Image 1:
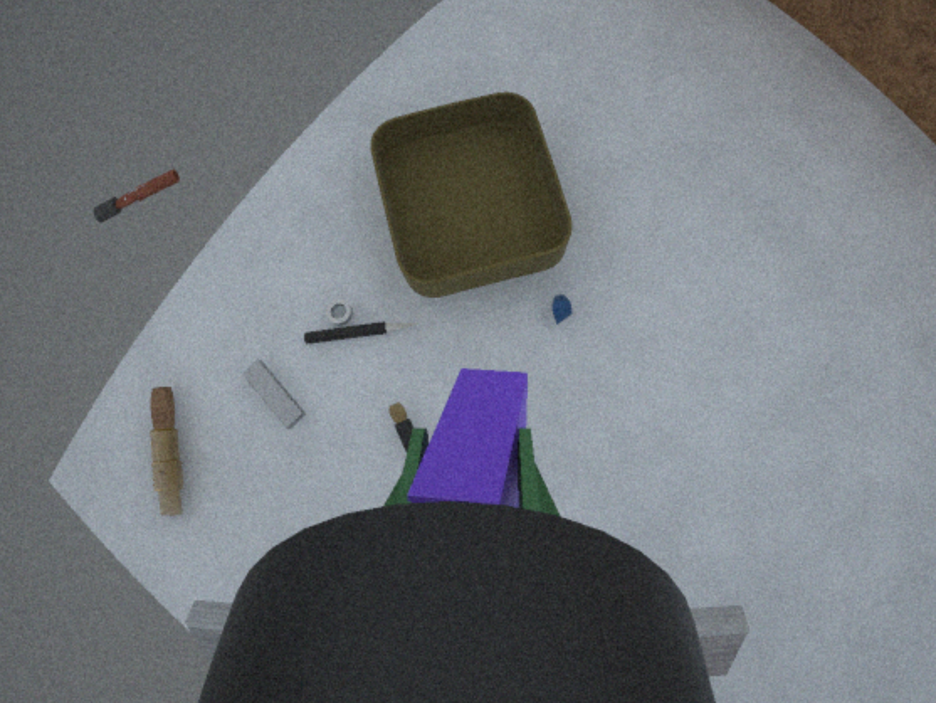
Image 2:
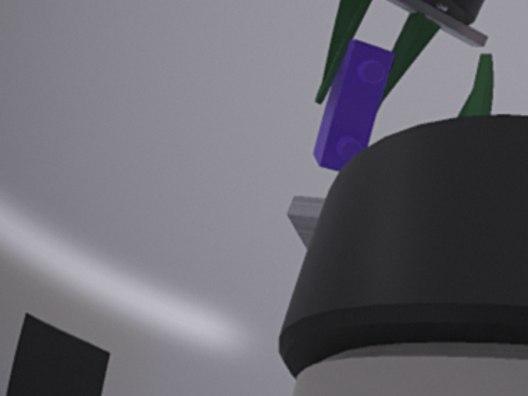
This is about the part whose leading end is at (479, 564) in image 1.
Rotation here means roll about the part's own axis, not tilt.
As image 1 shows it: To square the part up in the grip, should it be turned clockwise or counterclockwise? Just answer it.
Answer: Counterclockwise

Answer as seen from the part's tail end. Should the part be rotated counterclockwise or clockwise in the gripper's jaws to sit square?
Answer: Counterclockwise

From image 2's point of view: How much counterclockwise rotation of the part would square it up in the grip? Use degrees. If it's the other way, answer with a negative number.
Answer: -8.1
